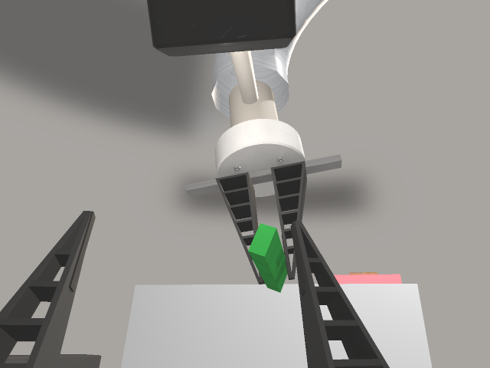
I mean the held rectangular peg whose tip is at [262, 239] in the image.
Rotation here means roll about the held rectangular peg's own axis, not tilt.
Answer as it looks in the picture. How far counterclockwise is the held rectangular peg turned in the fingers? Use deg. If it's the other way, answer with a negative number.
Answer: -29
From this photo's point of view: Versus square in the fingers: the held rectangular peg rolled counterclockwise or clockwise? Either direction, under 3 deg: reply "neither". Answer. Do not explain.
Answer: Clockwise
